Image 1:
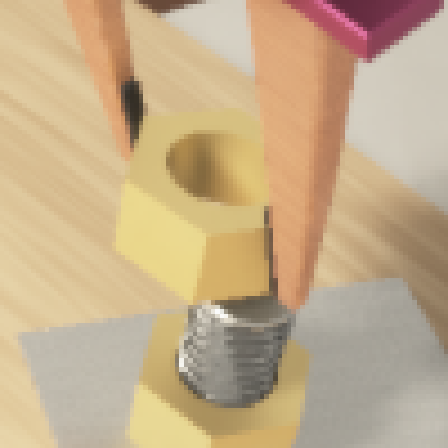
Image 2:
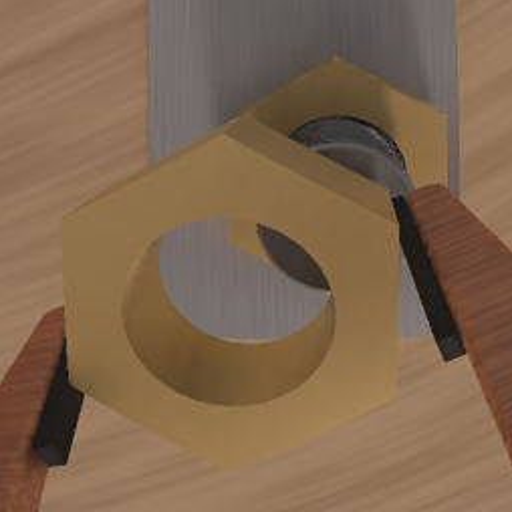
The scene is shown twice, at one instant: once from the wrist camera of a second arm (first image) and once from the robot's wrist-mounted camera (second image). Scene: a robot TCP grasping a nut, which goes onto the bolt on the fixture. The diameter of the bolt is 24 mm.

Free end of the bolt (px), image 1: (248, 286)
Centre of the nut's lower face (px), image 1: (208, 236)
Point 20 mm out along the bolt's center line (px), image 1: (265, 219)
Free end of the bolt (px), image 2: (337, 220)
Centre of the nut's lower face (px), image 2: (246, 266)
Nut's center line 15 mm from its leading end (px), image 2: (232, 301)
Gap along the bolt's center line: 4.1 mm
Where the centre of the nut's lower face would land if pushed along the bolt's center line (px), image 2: (250, 257)
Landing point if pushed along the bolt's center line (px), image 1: (205, 250)
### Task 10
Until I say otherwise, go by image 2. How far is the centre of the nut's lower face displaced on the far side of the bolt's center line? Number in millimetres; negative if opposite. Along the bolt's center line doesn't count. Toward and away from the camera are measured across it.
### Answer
8.0
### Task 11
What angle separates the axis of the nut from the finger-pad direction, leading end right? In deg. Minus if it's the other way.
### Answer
0.0
